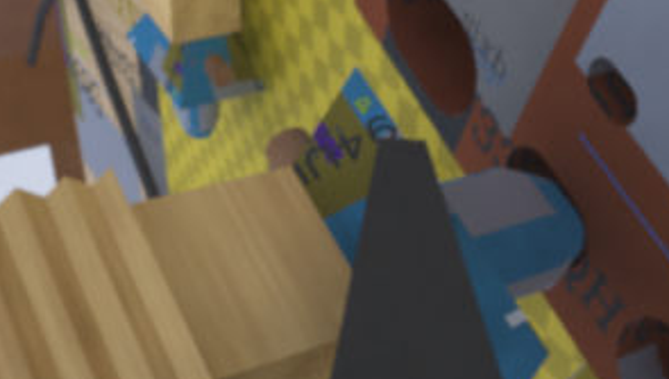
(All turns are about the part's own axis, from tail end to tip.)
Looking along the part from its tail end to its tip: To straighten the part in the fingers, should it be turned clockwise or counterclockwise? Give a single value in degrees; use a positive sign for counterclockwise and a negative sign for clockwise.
12
